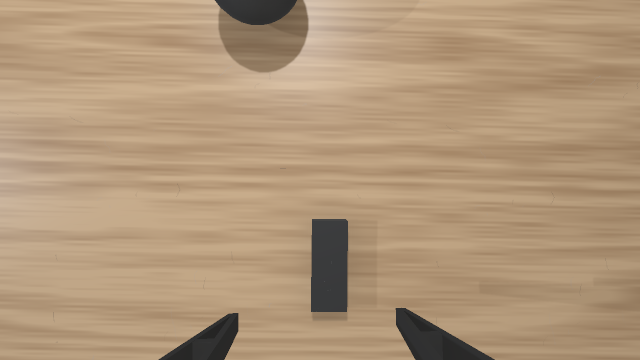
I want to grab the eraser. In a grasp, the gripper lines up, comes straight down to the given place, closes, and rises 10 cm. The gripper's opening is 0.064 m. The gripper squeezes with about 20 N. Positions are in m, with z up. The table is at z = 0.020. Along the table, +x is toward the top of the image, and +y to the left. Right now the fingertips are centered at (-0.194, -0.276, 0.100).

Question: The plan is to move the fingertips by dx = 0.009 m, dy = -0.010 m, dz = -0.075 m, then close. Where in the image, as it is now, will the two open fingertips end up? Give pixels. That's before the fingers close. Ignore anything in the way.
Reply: (281, 259) and (381, 256)

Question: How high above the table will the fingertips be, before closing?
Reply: 0.005 m

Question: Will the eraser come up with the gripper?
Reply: Yes.

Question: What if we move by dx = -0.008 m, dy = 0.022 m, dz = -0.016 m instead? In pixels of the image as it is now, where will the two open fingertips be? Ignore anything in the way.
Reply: (197, 325) and (338, 321)

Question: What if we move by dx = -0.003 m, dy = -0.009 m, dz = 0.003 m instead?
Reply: (260, 331) and (421, 326)
